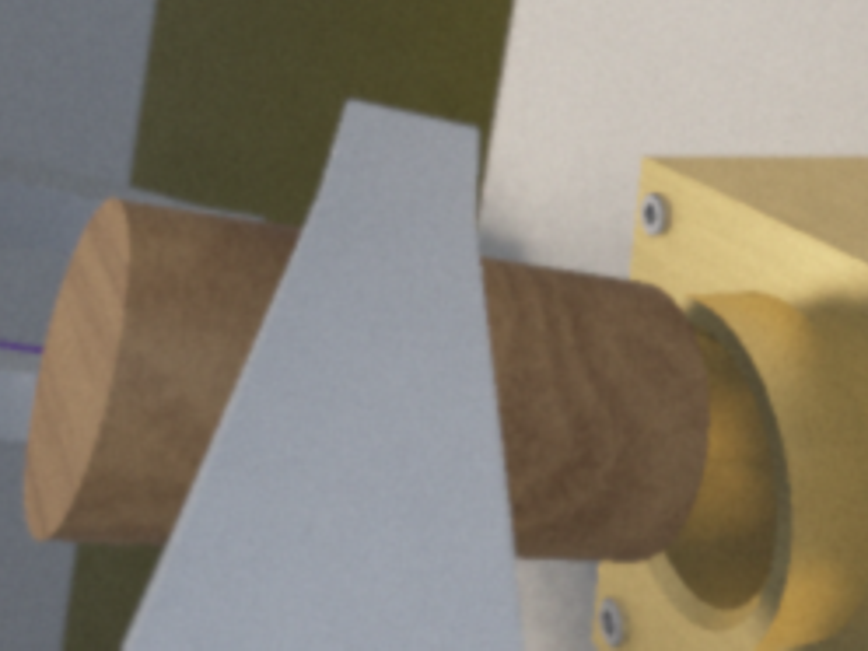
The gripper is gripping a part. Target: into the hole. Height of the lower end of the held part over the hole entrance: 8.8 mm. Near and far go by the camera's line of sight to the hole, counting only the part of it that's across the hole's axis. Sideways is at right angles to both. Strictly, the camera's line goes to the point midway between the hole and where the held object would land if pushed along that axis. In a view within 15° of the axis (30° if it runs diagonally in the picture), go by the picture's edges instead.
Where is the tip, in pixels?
[629, 415]
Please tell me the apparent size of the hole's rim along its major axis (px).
281
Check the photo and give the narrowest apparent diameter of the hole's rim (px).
134
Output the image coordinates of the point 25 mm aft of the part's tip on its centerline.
[387, 391]
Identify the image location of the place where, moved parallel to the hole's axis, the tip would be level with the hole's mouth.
[708, 407]
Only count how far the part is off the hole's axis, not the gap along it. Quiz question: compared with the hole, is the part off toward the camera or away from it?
Toward it
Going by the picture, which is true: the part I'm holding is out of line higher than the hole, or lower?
higher
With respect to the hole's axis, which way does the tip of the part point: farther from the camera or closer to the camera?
farther
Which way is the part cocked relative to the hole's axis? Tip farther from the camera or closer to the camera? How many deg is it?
6 degrees farther
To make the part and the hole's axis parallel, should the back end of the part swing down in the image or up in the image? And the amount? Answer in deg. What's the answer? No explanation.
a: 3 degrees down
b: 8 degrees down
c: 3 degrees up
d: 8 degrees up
b
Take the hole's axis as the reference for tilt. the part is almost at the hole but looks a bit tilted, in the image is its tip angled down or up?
its tip is angled down.
